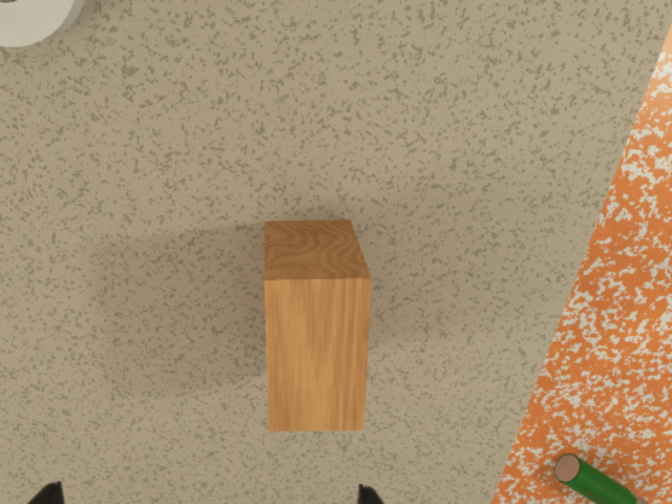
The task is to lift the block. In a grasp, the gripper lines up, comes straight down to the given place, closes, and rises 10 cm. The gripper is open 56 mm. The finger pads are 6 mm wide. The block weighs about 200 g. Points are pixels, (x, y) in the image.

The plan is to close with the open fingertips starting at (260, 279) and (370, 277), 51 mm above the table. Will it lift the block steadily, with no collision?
Yes.
